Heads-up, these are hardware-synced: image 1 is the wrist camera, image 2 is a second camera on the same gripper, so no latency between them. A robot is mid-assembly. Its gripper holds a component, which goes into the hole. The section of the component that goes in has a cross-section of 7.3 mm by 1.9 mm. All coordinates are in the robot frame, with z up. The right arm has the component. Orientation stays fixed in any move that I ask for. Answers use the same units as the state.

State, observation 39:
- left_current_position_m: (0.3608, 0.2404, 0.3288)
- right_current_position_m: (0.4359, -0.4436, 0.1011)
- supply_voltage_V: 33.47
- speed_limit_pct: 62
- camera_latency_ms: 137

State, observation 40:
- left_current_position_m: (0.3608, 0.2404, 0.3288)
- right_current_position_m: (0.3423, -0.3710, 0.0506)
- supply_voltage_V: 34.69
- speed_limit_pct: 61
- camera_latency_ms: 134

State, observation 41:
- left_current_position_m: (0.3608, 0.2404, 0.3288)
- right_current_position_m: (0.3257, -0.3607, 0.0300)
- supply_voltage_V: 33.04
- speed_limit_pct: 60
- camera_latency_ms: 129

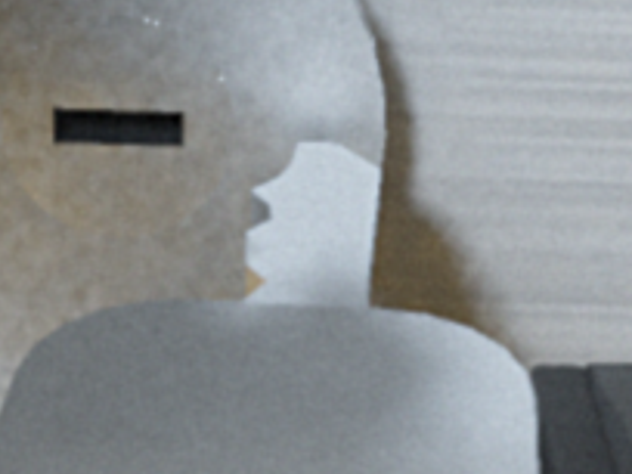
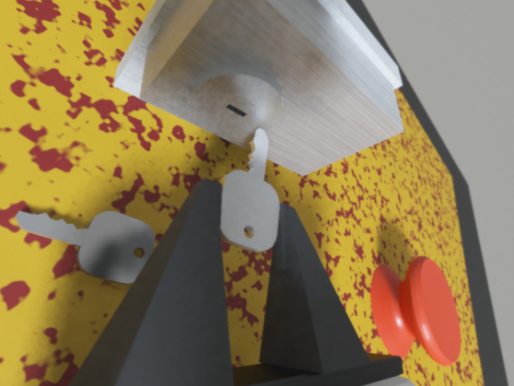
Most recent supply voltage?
33.04 V

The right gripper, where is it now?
(0.3257, -0.3607, 0.0300)

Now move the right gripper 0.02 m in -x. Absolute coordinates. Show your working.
Now at (0.3257, -0.3607, 0.0300)
Move by (-0.0200, 0.0000, 0.0000)
x: 0.3257 - 0.0200 = 0.3057
y: -0.3607 + 0.0000 = -0.3607
z: 0.0300 + 0.0000 = 0.0300
So: (0.3057, -0.3607, 0.0300)
